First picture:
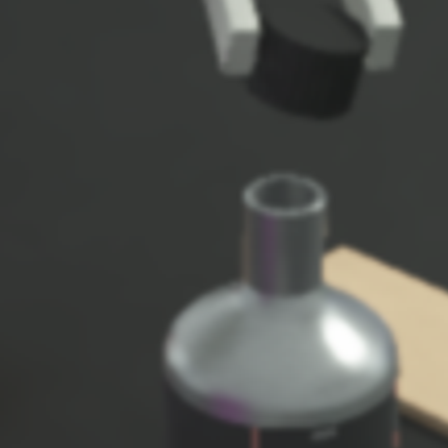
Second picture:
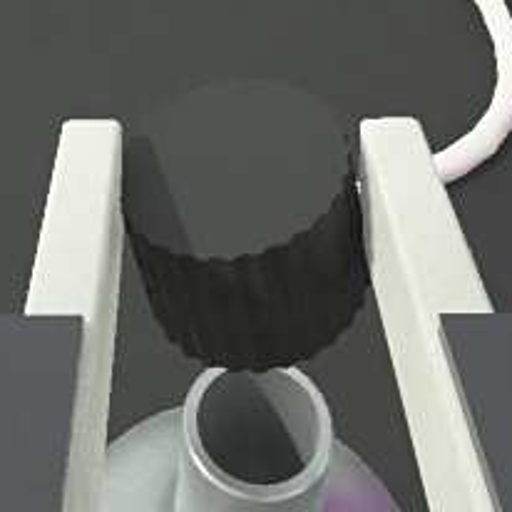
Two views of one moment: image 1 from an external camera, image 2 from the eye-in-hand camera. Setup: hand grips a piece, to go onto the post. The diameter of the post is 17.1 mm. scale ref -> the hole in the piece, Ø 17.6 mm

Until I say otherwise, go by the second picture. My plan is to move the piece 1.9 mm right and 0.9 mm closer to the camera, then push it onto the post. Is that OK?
Not yet. Swing the piece's back end 14 degrees right, pivoting on its bottom. Then make that move, and push it straight on.
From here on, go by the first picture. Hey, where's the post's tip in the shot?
(284, 194)
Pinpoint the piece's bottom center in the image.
(296, 90)
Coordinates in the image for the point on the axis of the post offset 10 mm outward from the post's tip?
(285, 152)
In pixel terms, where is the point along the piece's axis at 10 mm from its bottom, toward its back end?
(309, 48)
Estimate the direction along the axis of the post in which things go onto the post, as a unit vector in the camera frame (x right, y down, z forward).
[-0.01, 0.91, 0.41]
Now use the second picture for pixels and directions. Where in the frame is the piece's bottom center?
(258, 271)
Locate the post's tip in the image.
(258, 422)
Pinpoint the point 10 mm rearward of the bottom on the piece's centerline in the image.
(240, 202)
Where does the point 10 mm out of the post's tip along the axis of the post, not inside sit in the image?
(265, 368)
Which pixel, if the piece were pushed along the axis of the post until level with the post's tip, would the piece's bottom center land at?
(242, 411)
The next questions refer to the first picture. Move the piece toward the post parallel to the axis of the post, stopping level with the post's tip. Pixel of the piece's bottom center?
(294, 196)
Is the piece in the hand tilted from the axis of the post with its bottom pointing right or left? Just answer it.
left
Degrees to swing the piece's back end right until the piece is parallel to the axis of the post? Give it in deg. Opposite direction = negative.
-14
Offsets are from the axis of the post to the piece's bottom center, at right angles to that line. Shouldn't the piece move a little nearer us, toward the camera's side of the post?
No
